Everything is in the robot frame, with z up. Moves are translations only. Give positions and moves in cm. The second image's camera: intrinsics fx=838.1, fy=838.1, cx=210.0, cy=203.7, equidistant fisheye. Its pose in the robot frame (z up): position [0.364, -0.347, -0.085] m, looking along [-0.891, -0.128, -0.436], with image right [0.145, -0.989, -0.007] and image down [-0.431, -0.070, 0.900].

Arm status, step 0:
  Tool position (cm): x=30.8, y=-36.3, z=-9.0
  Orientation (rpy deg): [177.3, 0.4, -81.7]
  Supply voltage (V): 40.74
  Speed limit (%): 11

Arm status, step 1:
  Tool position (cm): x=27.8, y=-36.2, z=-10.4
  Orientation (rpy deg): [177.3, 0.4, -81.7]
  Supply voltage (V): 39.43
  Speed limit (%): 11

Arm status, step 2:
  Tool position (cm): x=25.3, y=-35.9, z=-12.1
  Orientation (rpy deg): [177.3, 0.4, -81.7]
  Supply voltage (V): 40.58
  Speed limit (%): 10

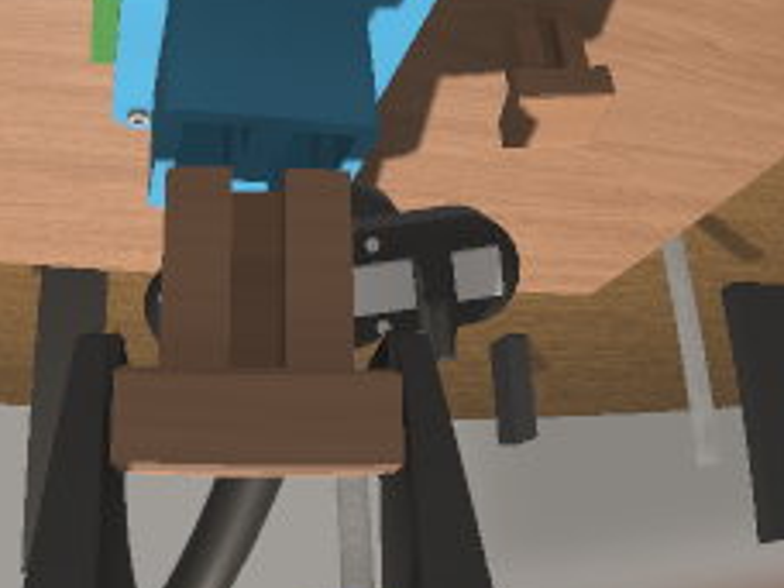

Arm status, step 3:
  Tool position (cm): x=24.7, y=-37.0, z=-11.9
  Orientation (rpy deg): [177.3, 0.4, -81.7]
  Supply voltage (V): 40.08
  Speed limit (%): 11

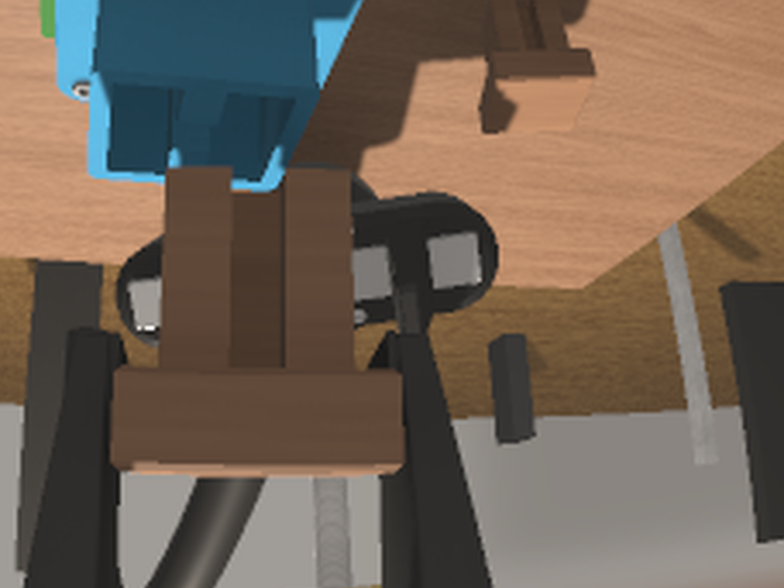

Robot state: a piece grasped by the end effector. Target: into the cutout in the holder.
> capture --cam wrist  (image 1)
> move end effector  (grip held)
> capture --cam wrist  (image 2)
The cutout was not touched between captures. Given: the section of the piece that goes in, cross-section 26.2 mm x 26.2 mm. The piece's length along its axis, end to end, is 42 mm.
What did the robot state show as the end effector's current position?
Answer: x=24.7, y=-37.0, z=-11.9

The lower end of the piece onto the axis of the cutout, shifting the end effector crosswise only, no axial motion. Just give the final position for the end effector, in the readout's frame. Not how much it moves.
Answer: x=24.7, y=-36.0, z=-11.9

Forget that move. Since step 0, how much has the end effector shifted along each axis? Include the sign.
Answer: x=-6.1, y=-0.7, z=-2.9
